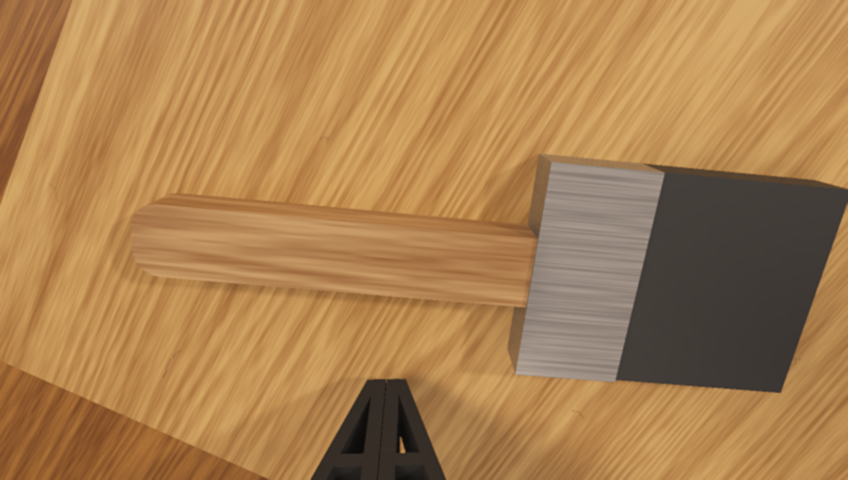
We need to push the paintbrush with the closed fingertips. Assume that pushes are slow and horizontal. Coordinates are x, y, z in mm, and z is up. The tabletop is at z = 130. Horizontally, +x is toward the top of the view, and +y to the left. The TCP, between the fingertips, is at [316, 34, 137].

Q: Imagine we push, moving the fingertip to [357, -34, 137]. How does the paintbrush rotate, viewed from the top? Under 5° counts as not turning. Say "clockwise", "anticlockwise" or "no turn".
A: anticlockwise

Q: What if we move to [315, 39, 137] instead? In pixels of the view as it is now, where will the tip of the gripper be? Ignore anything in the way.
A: [369, 402]

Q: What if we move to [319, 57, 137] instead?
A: [301, 388]
